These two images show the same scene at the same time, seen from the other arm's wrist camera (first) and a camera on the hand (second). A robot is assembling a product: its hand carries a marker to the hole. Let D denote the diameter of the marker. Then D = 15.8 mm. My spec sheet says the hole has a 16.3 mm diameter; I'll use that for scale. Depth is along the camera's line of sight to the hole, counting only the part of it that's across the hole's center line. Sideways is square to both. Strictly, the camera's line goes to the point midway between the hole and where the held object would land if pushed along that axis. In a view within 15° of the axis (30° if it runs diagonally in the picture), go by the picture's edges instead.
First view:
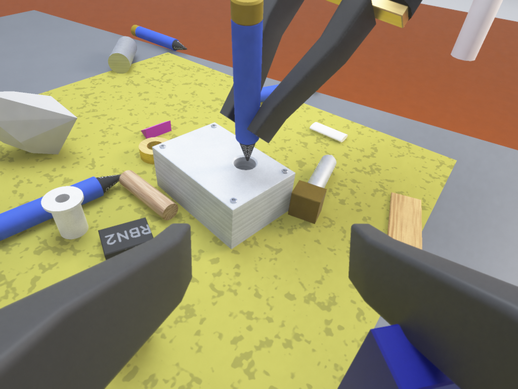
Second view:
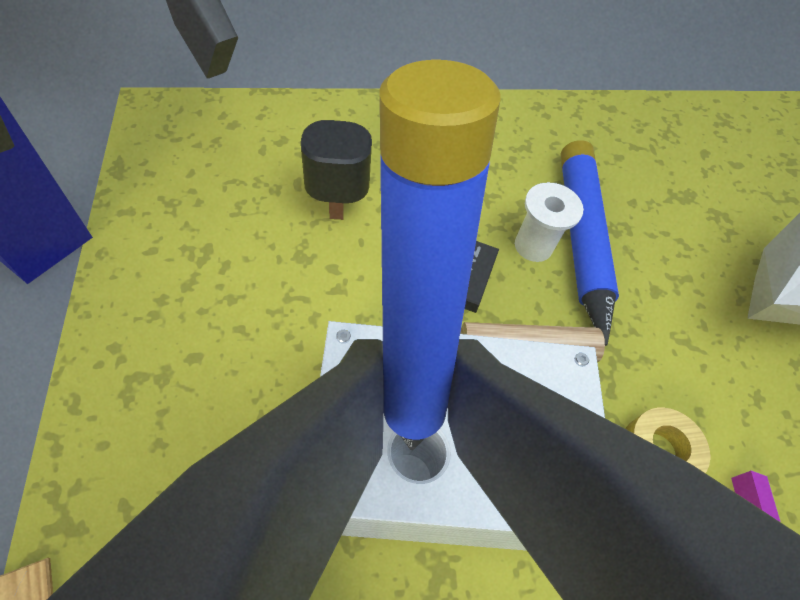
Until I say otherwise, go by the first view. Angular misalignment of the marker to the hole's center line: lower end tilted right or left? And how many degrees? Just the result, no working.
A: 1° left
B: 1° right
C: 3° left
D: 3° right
D
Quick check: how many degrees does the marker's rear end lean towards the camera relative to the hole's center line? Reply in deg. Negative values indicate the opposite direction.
10
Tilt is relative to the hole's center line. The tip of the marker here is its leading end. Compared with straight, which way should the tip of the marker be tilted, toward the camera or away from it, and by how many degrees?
Toward the camera, 10°
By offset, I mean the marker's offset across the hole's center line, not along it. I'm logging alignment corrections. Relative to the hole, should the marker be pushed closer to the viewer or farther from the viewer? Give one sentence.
It should be pushed farther from the viewer.
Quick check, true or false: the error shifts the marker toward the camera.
True
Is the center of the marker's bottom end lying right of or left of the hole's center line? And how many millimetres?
Right, 1.8 mm
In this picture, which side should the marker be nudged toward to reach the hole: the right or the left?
It should be nudged toward the left.
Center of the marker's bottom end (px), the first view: (247, 160)
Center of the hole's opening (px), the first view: (244, 162)
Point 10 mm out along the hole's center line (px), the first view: (245, 150)
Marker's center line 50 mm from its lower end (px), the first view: (247, 100)
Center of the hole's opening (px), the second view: (419, 451)
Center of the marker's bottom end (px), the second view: (411, 447)
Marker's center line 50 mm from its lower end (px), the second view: (419, 345)
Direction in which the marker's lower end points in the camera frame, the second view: [-0.02, 0.64, 0.76]
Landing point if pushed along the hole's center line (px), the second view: (410, 450)
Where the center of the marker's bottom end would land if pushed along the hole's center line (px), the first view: (247, 163)
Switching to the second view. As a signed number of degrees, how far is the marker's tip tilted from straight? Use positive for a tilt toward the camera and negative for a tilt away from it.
+7°
